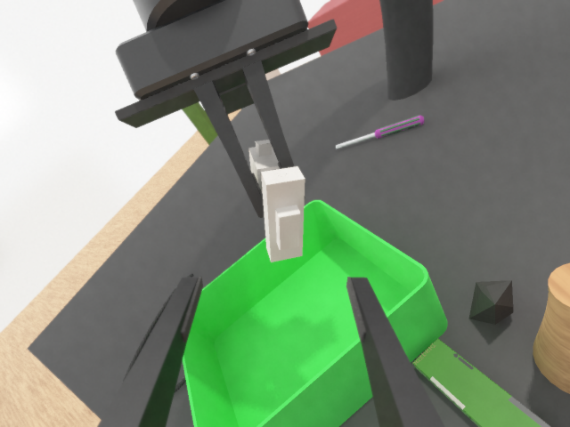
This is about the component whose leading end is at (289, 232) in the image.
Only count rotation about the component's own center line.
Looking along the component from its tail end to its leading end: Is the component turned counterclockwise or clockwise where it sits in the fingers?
Counterclockwise
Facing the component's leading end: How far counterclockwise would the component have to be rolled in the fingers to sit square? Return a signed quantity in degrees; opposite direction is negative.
16
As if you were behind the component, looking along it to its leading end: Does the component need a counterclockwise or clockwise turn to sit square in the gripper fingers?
Clockwise
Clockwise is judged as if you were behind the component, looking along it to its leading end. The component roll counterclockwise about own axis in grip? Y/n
Yes
